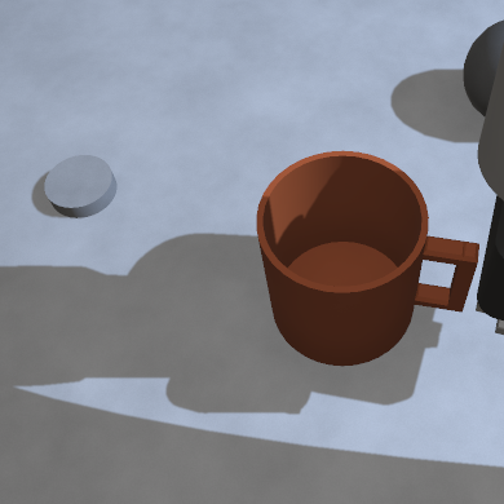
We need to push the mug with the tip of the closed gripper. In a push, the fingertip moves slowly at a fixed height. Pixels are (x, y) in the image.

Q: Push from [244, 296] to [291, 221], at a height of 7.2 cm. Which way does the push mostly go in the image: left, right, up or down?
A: up

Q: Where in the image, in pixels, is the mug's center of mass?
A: [352, 270]

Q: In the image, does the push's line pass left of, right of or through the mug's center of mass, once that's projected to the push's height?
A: Left of it

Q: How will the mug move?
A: It slides, and turns clockwise by about 35° (seen from above).
